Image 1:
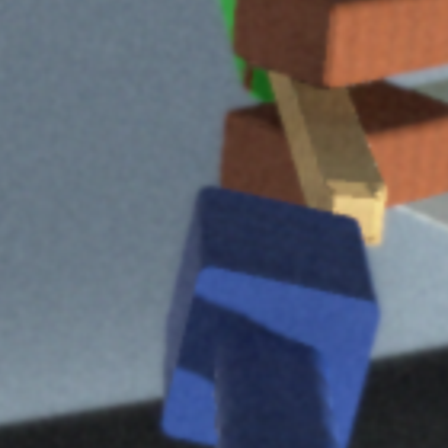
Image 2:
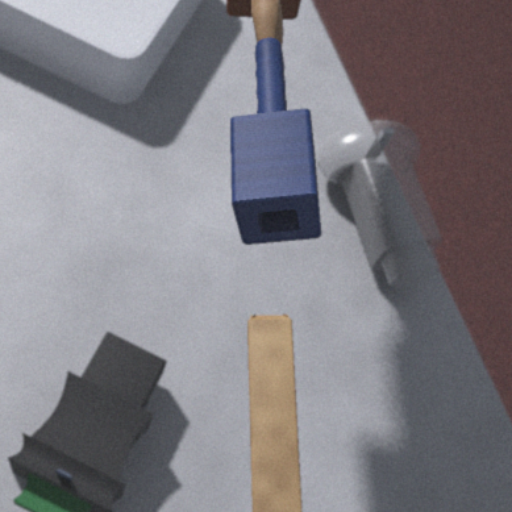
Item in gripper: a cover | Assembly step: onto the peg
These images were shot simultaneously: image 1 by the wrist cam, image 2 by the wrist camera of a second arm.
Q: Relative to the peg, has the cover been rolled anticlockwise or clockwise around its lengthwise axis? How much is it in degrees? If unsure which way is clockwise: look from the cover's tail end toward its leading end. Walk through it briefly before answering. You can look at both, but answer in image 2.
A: Across its leading end, its midline runs from (236, 225) to (319, 217)
Matched to the peg, that would run from (236, 222) to (319, 220)
So it's rolled about 8° clockwise
Answer: Clockwise, 8°
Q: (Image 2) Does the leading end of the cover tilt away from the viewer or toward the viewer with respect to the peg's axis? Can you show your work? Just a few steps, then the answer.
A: Leading end at (278, 221)
30 mm back along its center line: (270, 67)
If it were straight, that would be at (270, 61)
The difference has a component of 5.6 px away from the viewer
At about 4.06 px/mm, that's 5.6 / 4.06 = 1.4 mm
Its tail end leans asin(1.4 / 30) = 3° that way, so its leading end points toward the viewer
Answer: Toward
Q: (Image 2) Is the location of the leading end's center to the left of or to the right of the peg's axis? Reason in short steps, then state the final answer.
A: Leading end at (278, 221), peg at (269, 320)
Gap along the axis ≈ 19.5 mm
Pushed straight on, it lands at (284, 347)
Its miss has a component of 14.0 px to the right
Scale that way ≈ 7.72 px/mm
Offset = 14.0 / 7.72 = 1.8 mm
Answer: Right
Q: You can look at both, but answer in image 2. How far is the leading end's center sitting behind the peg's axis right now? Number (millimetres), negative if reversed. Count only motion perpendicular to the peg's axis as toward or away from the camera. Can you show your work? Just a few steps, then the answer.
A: Image 2: leading end at (278, 221), peg at (269, 320)
Image 1: leading end at (261, 276), peg at (352, 217)
Let g be the gap along the axis, d the offset away from image 2's camera, and s the offset to the right in image 2
s ≈ 1.8 mm
In image 2 it looks 14.3 mm out along the axis: 0.92 g - 0.38 d = 14.3
In image 1 it looks -7.7 mm across the axis (right is positive): -0.89 d + 0.46 s = -7.7
Solving: g = 19.5 mm, d = 9.6 mm
Answer: 9.6
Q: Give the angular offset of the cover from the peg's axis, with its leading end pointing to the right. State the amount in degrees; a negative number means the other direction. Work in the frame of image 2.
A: 0
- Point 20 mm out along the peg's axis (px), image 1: (388, 317)
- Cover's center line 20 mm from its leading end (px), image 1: (273, 401)
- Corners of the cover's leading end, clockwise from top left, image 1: (199, 181), (363, 217), (323, 369), (162, 334)
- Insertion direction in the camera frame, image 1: [-0.02, -0.21, 0.98]
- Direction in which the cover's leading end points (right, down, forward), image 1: [0.03, -0.21, 0.98]
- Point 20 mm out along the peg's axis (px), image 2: (263, 184)
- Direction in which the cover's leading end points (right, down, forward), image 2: [0.01, 0.87, -0.50]
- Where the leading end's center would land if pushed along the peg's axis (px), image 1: (242, 182)
